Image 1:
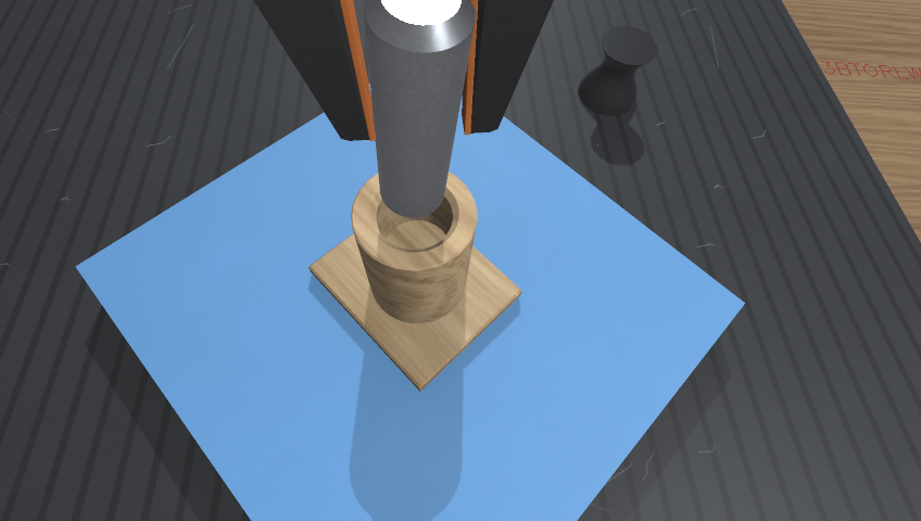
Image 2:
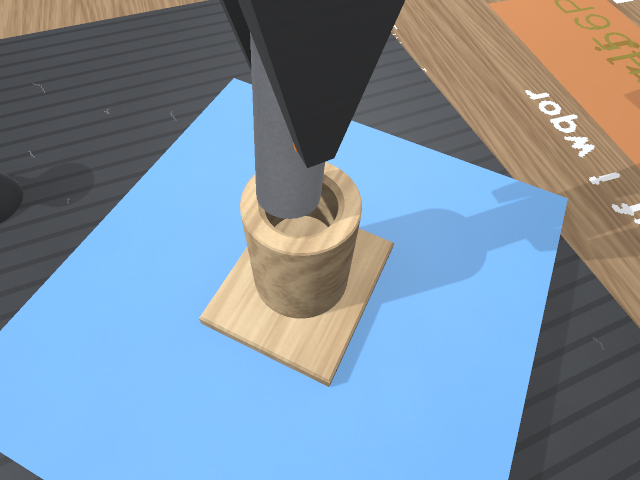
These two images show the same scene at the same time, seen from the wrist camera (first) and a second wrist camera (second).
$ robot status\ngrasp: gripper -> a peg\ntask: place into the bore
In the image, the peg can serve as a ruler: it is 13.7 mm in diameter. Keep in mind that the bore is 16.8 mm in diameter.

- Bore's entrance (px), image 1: [414, 212]
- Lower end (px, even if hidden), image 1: [412, 193]
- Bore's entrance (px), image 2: [301, 201]
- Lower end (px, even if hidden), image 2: [288, 200]
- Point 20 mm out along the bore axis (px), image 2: [301, 136]
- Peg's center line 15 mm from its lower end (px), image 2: [290, 147]
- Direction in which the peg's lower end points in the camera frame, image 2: [-0.09, 0.59, 0.80]
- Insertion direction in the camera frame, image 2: [-0.04, 0.52, 0.85]
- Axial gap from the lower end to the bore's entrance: 2.5 mm
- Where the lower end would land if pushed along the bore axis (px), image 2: [288, 207]
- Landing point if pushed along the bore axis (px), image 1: [412, 200]

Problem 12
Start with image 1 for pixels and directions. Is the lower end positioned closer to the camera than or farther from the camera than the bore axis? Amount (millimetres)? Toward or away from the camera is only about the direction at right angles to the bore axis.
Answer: Farther, 3.2 mm

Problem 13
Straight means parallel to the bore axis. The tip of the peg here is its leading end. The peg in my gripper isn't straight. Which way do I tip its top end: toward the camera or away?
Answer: Away from the camera.

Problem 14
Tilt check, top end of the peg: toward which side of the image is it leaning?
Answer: Right

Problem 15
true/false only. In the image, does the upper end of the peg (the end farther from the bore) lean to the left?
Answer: false

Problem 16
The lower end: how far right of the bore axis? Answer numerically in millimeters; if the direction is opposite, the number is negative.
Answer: -0.2
